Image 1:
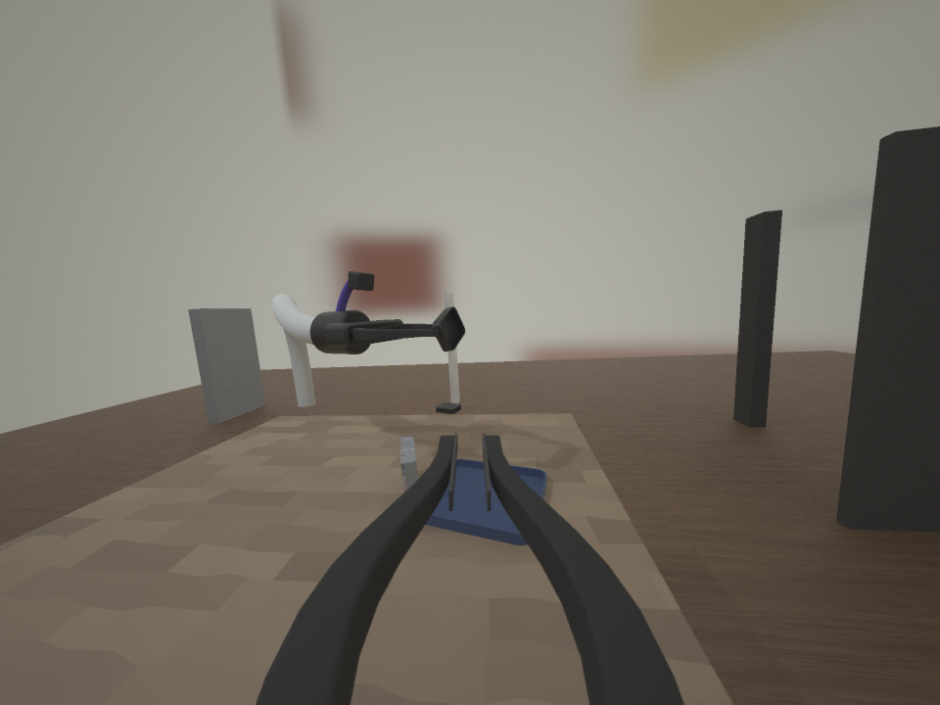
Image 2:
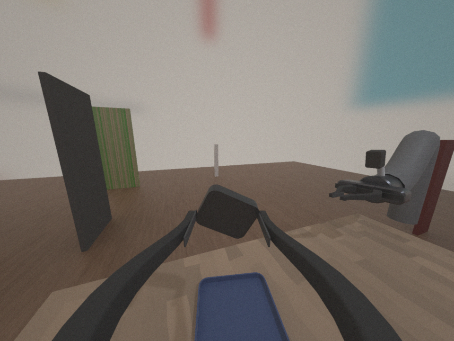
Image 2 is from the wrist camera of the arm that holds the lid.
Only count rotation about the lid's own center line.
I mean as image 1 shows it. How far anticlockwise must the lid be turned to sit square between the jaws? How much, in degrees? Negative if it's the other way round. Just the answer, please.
-26.3
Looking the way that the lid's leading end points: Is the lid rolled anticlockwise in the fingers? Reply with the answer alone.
No
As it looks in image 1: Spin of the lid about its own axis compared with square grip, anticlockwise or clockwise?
Anticlockwise
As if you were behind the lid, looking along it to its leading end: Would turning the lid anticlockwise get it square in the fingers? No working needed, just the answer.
Yes
